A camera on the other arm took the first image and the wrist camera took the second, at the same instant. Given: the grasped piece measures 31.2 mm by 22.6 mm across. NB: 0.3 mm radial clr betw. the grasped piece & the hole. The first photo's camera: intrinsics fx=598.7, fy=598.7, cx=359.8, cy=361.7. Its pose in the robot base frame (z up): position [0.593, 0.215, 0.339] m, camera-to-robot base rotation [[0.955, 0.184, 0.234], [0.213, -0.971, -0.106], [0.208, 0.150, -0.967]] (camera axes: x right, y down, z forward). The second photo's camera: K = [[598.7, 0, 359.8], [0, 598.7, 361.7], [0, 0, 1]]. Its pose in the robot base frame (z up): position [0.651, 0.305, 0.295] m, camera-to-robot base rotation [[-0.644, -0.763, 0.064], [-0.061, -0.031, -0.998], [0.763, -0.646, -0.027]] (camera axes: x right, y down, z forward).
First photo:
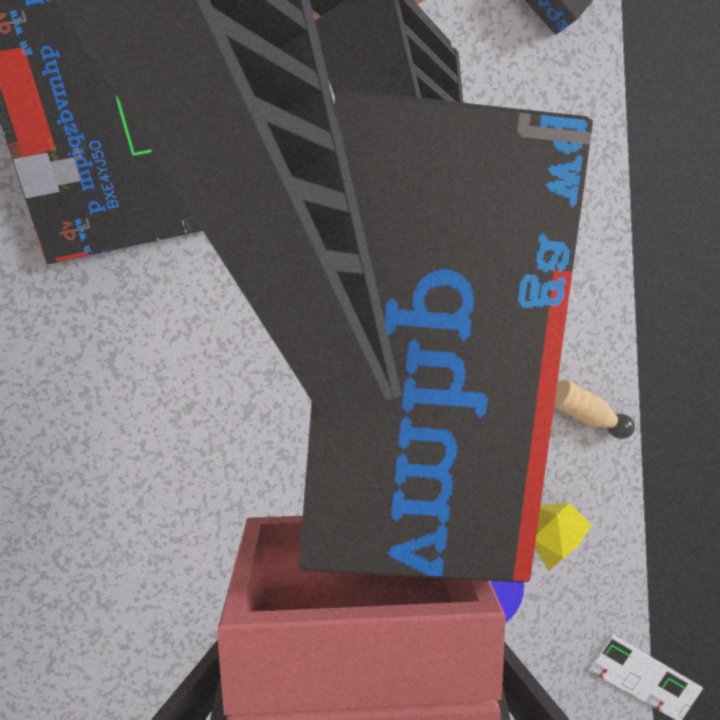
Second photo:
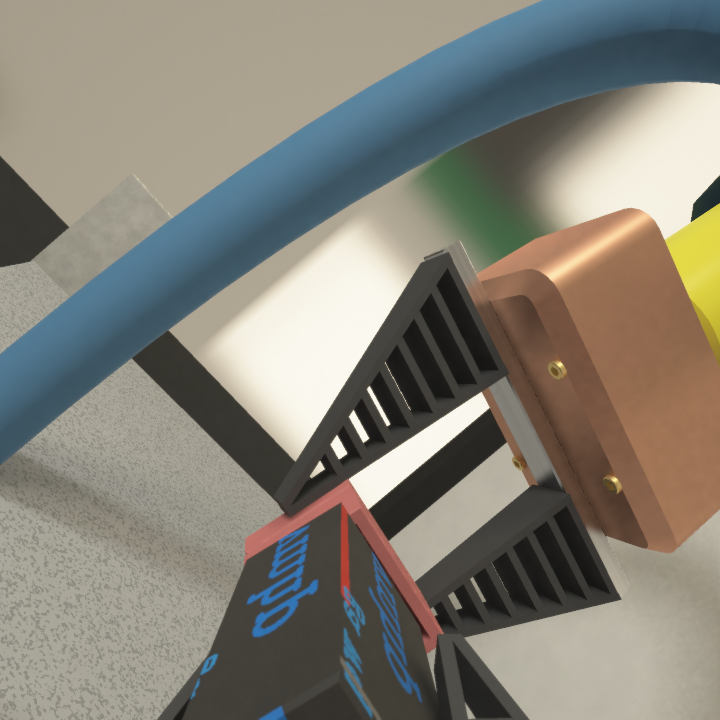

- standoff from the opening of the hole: 2.7 mm
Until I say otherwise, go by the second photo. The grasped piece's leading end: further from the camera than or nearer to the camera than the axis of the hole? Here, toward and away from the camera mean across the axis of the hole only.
nearer
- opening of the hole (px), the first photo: (357,558)
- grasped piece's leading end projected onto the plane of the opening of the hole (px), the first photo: (404,557)
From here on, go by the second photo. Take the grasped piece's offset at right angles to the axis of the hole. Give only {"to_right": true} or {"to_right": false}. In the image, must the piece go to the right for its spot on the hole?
{"to_right": true}
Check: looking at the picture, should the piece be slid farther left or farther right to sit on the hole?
Farther right
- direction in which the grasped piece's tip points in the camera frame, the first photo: [-0.09, 0.99, 0.14]
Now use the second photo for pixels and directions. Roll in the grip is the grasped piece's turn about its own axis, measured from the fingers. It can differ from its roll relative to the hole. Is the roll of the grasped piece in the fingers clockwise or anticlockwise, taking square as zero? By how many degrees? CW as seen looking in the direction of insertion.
31 deg anticlockwise
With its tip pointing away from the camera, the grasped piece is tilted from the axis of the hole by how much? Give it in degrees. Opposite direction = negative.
4
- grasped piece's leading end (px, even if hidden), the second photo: (334,592)
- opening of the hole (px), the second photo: (348,613)
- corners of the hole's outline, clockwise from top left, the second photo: (261,586), (356,523), (431,638), (341,699)
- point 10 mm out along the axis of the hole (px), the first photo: (356,498)
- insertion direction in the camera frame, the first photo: [0.01, 0.97, 0.24]
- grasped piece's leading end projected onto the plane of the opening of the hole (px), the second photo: (332,586)
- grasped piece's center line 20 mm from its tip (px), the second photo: (332,643)
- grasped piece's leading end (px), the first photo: (404,541)
